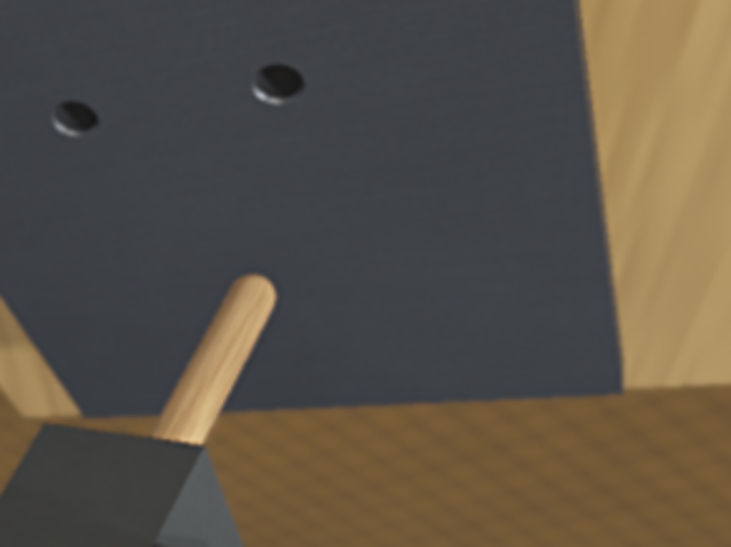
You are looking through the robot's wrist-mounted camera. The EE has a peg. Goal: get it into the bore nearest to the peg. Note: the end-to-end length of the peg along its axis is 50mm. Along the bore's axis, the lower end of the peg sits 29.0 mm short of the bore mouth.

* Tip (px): [259, 282]
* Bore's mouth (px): [277, 84]
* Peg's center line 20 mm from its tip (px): [179, 432]
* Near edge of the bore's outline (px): [280, 66]
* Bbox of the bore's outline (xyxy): [254, 66, 301, 101]
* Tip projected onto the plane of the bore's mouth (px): [297, 70]
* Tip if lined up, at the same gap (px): [238, 293]
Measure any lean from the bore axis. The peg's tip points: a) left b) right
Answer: b
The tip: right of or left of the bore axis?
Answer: Right
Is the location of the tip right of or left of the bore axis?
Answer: Right
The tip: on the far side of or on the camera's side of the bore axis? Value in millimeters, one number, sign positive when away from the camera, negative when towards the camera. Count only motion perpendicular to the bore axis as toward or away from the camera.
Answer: -2.3
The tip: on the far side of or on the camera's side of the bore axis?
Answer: Camera's side
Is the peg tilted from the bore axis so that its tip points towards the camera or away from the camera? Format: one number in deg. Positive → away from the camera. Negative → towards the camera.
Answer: 5
